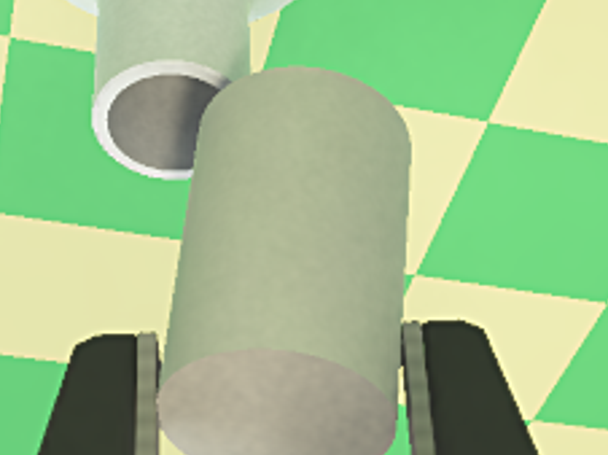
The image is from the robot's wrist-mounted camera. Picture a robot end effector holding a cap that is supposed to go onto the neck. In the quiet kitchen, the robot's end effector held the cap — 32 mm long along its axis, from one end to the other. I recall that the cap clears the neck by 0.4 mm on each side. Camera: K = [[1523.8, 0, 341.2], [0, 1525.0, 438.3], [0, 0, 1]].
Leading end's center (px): (305, 144)
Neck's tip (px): (173, 124)
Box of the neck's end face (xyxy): [92, 62, 252, 180]
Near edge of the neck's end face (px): (168, 62)
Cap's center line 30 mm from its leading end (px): (277, 403)
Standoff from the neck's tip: 4 mm
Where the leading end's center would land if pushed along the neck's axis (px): (303, 117)
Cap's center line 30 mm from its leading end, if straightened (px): (321, 396)
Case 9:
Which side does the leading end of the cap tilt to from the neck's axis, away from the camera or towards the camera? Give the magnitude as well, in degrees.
Towards, 2°
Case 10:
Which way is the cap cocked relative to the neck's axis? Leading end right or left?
Right
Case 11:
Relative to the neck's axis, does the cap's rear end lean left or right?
Left
